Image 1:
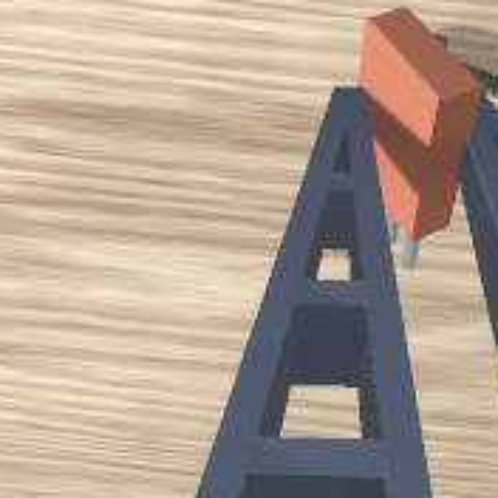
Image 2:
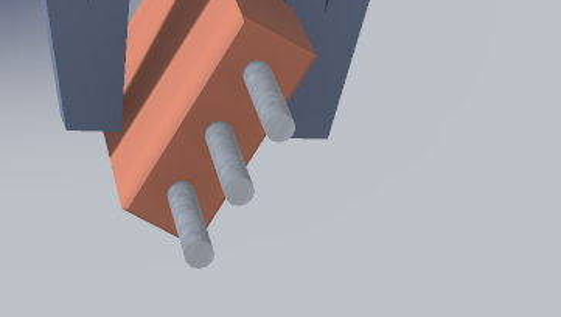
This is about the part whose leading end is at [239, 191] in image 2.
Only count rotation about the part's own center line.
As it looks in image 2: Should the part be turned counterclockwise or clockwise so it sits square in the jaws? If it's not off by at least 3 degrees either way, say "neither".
Counterclockwise
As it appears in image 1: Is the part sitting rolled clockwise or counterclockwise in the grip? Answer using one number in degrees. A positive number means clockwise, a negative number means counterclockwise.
-26.6
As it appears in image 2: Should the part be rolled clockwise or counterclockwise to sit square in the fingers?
Counterclockwise
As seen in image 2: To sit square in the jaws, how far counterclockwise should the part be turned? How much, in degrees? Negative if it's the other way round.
+26.6
